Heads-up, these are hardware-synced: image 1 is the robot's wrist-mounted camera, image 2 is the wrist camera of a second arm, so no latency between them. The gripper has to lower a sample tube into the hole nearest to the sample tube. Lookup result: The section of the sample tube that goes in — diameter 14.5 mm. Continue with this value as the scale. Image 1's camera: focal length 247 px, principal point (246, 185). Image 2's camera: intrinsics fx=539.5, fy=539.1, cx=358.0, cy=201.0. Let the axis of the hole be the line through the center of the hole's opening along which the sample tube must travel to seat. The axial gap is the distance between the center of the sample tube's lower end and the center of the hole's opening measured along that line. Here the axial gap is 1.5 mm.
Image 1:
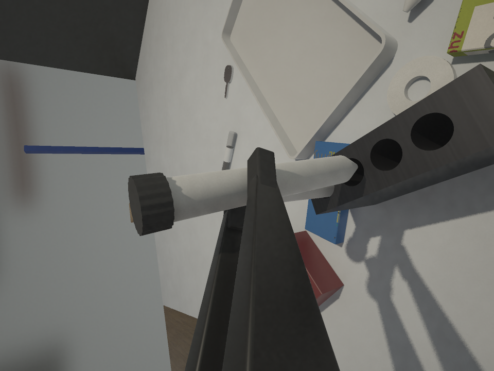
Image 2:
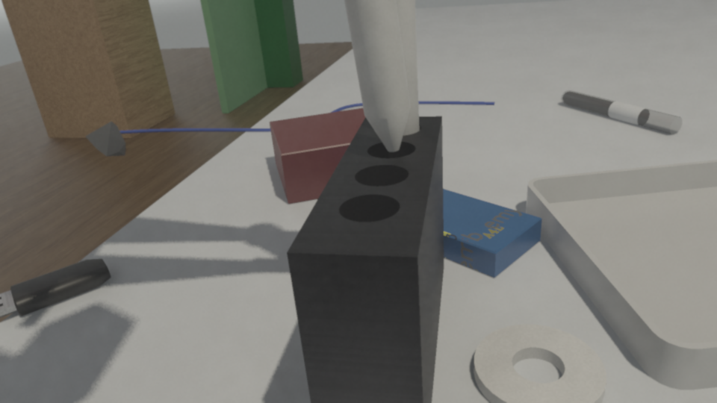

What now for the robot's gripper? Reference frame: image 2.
Swing the sample tube's rear end 6° right, pivoting on its tip. Move the sample tube 1 mm left and 5 mm away from the camera. Then guide it straight in.
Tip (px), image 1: (354, 166)
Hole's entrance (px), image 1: (351, 172)
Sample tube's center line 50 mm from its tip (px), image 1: (288, 178)
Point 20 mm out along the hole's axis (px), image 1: (327, 173)
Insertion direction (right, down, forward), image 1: [0.85, -0.06, 0.53]
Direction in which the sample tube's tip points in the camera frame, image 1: [0.82, -0.15, 0.55]
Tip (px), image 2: (393, 149)
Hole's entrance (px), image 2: (391, 149)
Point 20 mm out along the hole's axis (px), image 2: (387, 89)
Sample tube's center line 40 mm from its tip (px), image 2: (373, 20)
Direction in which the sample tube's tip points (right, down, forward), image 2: [0.17, 0.89, 0.42]
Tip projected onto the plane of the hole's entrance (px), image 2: (393, 154)
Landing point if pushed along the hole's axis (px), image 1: (356, 166)
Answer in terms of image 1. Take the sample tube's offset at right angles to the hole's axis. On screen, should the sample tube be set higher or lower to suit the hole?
lower
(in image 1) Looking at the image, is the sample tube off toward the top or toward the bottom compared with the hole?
It's off toward the top of the image.
